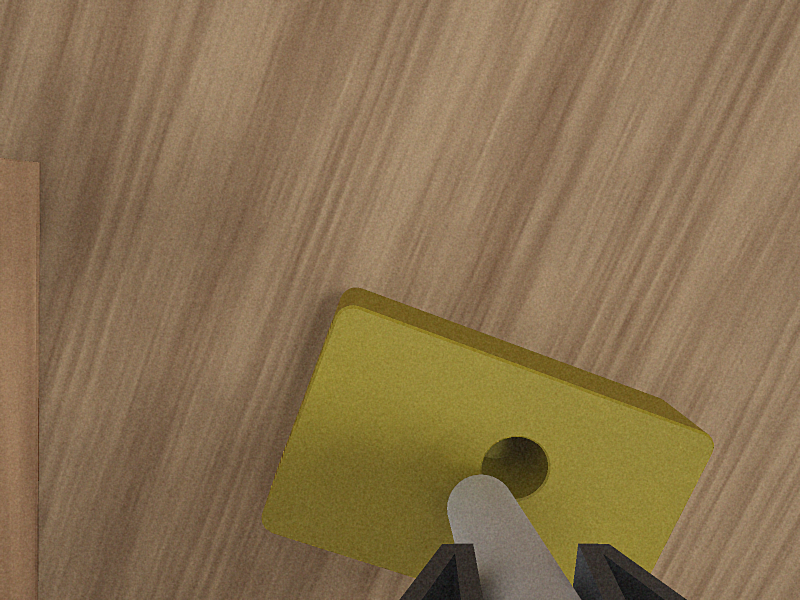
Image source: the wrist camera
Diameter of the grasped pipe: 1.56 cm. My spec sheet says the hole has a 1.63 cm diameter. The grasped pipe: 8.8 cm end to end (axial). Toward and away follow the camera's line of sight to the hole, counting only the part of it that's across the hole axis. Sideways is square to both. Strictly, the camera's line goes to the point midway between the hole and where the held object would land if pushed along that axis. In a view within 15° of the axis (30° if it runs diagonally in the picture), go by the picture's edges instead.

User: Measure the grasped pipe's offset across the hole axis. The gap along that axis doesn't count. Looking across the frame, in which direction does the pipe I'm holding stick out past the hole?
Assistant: To the left.
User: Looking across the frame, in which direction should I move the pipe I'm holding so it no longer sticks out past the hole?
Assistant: To the right.
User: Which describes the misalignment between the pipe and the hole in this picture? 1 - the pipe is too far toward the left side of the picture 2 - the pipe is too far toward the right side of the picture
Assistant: 1
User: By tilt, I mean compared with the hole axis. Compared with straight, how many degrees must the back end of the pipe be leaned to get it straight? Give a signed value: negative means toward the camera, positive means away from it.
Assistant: +14°
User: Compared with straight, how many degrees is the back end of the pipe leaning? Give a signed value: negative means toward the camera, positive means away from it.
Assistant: -14°
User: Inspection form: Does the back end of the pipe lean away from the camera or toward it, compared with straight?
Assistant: The back end leans 14° toward the camera.
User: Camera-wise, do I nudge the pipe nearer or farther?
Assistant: nearer
